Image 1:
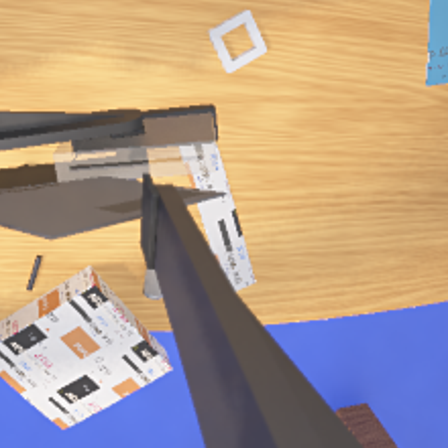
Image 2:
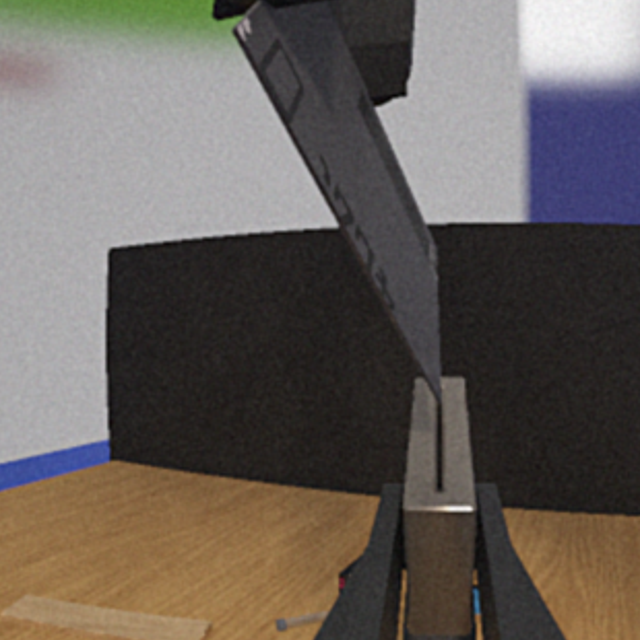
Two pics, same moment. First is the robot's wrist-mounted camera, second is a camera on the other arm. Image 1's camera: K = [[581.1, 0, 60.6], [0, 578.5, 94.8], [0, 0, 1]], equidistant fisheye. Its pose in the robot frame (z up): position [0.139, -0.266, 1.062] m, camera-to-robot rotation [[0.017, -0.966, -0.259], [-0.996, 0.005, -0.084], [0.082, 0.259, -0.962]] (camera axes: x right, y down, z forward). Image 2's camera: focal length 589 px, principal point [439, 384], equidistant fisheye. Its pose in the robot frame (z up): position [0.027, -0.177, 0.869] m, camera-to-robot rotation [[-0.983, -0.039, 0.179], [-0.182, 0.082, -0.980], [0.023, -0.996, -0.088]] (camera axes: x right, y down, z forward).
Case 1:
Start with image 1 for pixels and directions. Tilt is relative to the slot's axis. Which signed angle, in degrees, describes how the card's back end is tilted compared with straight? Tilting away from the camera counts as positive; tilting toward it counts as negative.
-10°
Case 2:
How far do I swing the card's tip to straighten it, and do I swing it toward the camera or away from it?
10°, toward the camera
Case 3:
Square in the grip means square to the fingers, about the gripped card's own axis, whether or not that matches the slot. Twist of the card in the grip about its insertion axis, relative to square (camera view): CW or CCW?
CW
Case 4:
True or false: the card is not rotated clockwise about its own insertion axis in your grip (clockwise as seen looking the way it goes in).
False
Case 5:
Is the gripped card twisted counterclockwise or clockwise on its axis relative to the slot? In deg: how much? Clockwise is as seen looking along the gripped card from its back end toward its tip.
clockwise, 3 deg
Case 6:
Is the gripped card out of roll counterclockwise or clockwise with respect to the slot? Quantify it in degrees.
clockwise, 3 deg
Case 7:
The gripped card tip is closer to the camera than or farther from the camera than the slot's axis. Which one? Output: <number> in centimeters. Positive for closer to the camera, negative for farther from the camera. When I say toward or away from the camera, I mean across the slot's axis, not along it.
0.46
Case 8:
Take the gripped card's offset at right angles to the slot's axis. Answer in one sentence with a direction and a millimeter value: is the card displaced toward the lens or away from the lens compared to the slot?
It is displaced 4.6 mm toward the lens.
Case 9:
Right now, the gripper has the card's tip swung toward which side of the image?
Right
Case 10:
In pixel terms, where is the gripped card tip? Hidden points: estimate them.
[161, 185]
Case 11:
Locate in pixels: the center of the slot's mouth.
[134, 163]
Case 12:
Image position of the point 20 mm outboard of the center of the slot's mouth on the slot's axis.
[128, 184]
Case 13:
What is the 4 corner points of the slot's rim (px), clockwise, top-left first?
[71, 166], [198, 156], [198, 159], [72, 169]
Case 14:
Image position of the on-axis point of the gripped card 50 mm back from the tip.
[69, 202]
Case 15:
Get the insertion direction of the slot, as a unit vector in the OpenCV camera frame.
[0.22, -0.28, 0.93]
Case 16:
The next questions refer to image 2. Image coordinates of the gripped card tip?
[437, 316]
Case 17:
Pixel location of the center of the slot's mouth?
[439, 429]
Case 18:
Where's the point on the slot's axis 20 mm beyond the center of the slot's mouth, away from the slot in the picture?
[439, 351]
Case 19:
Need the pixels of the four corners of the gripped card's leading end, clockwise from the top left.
[433, 251], [436, 251], [441, 398], [437, 399]
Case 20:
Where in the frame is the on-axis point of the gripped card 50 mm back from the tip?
[356, 146]
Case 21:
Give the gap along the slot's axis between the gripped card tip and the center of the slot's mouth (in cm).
2.46 cm
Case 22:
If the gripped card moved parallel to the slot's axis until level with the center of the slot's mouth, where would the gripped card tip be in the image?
[437, 406]
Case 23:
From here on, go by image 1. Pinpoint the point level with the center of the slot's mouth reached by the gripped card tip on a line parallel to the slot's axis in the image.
[165, 159]
